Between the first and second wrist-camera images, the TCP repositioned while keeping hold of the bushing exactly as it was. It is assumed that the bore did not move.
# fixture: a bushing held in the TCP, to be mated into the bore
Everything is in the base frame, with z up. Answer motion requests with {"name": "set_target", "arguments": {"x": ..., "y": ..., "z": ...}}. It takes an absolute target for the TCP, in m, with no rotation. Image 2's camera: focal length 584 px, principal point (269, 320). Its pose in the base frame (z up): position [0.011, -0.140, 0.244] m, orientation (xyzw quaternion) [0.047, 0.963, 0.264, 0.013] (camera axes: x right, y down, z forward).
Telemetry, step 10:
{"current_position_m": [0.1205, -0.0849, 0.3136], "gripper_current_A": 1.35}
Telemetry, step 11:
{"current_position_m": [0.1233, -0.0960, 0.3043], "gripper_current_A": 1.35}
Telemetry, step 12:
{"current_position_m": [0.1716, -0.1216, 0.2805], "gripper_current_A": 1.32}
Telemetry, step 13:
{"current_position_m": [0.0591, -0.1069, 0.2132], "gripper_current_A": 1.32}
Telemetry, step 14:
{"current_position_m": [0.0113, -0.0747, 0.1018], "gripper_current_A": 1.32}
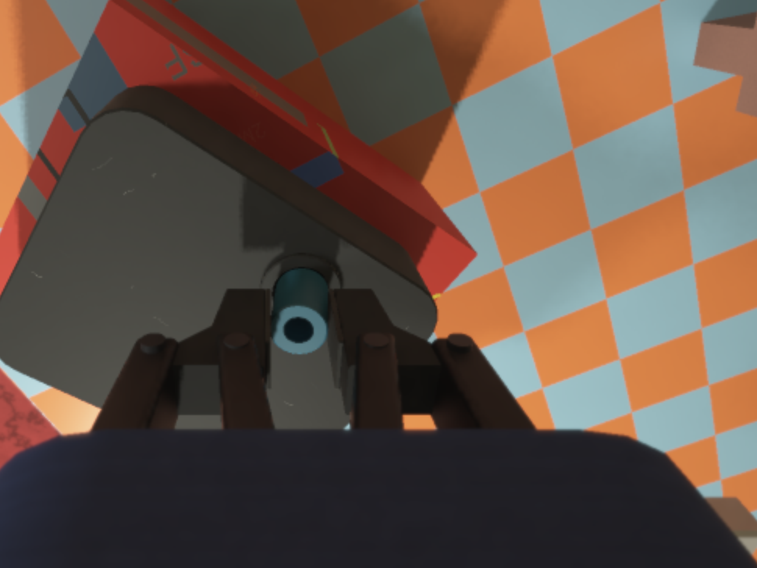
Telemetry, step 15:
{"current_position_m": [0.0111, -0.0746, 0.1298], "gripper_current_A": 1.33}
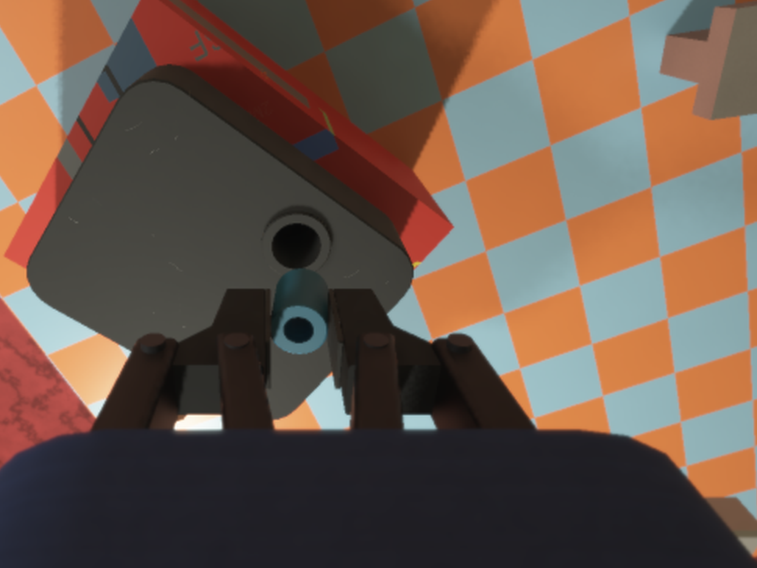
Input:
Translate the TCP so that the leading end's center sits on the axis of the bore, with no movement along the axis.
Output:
{"name": "set_target", "arguments": {"x": 0.0113, "y": -0.0739, "z": 0.1298}}

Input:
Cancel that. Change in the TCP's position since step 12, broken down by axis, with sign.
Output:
[-0.1605, 0.0470, -0.1507]

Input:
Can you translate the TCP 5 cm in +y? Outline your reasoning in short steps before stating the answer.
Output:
Now at [0.0111, -0.0746, 0.1298]
Move by [0.0000, 0.0500, 0.0000]
x: 0.0111 + 0.0000 = 0.0111
y: -0.0746 + 0.0500 = -0.0246
z: 0.1298 + 0.0000 = 0.1298
Final answer: {"name": "set_target", "arguments": {"x": 0.0111, "y": -0.0246, "z": 0.1298}}
